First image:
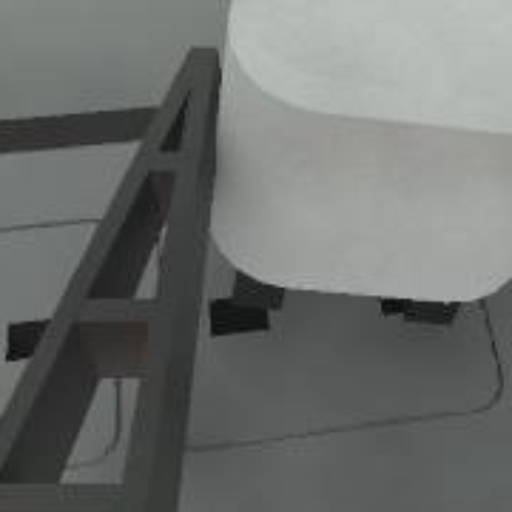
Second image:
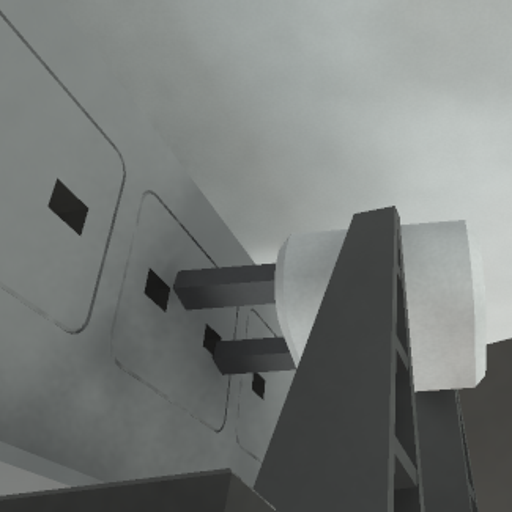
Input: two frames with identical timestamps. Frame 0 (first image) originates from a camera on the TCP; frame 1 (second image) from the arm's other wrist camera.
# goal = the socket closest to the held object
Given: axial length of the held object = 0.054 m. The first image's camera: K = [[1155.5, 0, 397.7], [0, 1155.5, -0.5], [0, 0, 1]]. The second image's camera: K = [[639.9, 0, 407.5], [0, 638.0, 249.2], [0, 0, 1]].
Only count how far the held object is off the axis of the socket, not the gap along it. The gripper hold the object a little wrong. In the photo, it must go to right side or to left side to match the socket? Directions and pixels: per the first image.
Left side

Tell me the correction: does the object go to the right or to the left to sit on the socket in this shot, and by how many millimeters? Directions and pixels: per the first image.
To the left, 2.4 millimeters

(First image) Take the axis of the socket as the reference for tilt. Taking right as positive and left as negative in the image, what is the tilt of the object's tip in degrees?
-6°

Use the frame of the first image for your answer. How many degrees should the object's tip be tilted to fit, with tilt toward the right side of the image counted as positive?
6°

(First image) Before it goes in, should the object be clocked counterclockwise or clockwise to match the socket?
counterclockwise

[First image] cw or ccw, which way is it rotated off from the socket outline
cw

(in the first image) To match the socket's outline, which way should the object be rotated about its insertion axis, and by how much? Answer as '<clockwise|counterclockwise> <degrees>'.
counterclockwise 10
